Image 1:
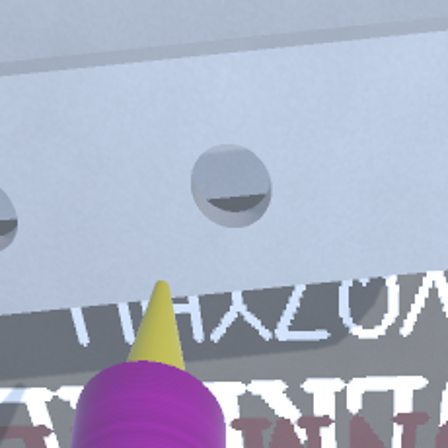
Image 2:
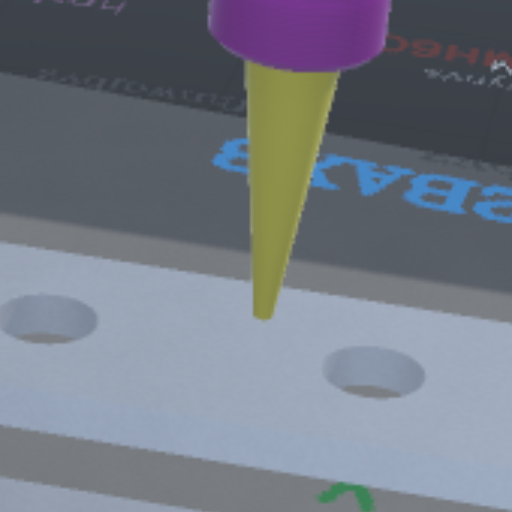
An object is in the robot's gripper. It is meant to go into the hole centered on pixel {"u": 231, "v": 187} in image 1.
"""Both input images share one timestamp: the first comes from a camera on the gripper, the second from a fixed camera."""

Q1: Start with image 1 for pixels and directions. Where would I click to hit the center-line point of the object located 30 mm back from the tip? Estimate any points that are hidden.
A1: (153, 406)
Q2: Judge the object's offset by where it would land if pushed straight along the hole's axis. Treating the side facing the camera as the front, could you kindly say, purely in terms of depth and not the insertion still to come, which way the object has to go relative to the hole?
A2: Toward the front
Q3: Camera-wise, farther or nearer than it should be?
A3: Farther
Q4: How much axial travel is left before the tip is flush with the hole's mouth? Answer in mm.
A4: 9.8 mm
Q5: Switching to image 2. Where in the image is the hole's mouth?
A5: (373, 371)
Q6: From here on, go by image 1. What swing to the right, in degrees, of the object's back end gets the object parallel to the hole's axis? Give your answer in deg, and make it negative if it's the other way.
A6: -1
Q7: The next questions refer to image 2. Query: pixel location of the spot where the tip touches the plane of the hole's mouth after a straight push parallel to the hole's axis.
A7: (255, 392)
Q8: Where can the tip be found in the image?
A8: (263, 315)
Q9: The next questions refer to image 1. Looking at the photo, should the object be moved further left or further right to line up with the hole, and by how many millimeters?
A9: Further right, 9.0 mm
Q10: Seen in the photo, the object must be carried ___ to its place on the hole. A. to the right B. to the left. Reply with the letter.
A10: A
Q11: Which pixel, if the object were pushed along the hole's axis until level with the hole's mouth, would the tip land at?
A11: (166, 254)
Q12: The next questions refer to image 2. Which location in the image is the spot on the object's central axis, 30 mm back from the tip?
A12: (292, 68)
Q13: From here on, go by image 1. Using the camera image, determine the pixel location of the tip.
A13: (162, 287)
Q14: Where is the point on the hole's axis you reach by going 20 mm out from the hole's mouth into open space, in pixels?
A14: (228, 255)
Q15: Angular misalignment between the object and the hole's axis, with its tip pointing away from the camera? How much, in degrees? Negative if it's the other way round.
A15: 0
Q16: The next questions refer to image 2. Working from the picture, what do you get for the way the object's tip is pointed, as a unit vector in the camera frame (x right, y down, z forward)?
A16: [-0.12, 0.92, 0.36]
